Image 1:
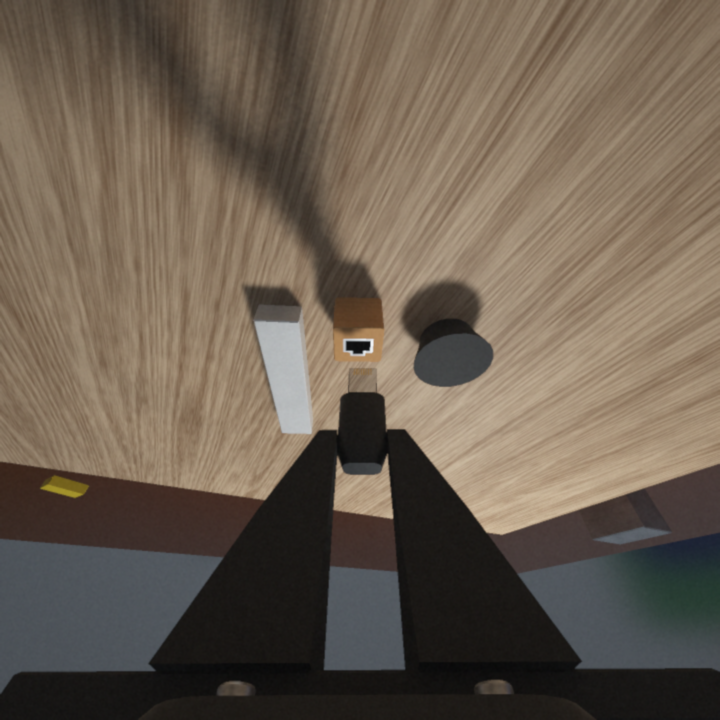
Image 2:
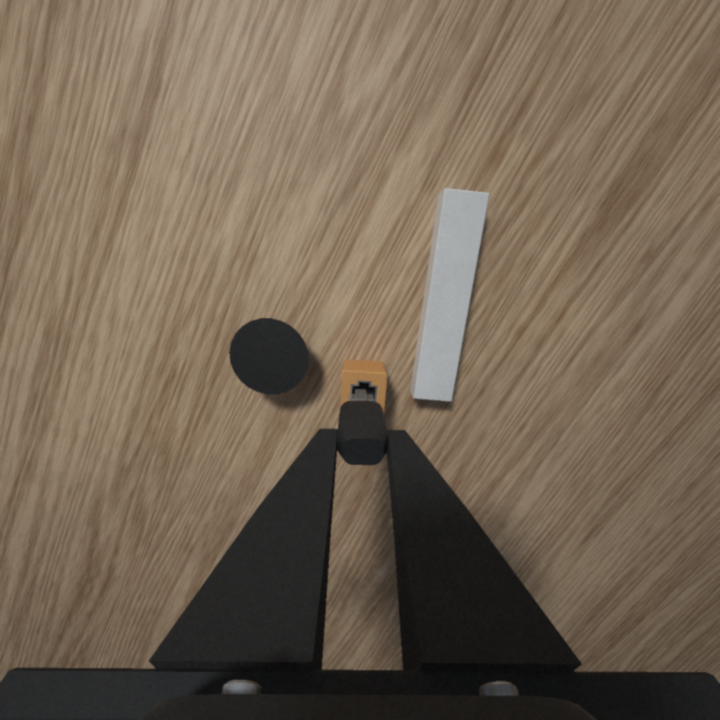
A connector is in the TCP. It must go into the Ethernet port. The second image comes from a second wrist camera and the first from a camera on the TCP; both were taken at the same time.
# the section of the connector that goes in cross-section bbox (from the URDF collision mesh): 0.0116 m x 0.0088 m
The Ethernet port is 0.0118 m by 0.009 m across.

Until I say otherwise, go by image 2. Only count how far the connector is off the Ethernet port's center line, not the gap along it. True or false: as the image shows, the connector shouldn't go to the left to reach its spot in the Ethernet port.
True
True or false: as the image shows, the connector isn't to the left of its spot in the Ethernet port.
False
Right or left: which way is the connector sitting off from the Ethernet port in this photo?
left
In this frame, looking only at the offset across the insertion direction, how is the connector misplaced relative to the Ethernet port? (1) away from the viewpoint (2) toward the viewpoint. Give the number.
2
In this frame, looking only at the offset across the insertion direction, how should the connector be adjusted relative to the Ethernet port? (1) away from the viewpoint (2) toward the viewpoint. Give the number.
1
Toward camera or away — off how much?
1.9 mm toward the camera.
